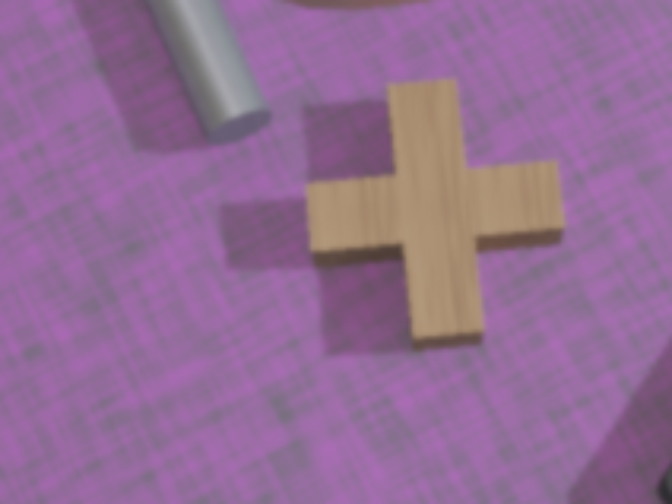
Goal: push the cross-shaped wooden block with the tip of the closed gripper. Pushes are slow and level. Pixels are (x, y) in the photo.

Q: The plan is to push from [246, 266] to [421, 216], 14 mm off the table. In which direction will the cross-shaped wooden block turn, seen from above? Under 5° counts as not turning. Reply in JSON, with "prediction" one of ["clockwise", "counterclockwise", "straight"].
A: {"prediction": "straight"}
